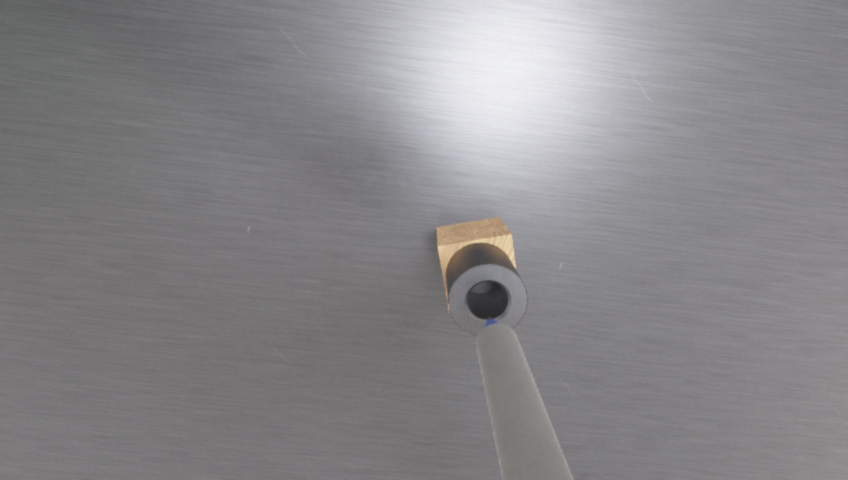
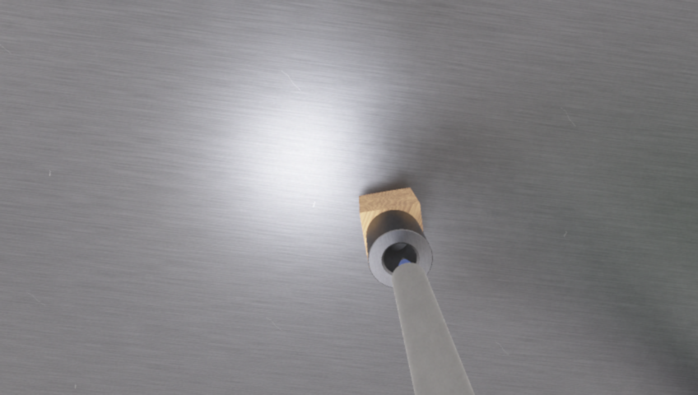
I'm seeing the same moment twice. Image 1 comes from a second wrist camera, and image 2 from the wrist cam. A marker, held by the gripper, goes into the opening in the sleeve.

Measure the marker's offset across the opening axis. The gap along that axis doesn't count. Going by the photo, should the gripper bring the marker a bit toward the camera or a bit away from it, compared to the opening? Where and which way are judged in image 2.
A bit away from the camera, 3.7 mm.

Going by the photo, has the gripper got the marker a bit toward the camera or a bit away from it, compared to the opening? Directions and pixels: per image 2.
A bit toward the camera, 3.7 mm.

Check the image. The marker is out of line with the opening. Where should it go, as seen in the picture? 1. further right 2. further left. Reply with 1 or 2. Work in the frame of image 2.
2
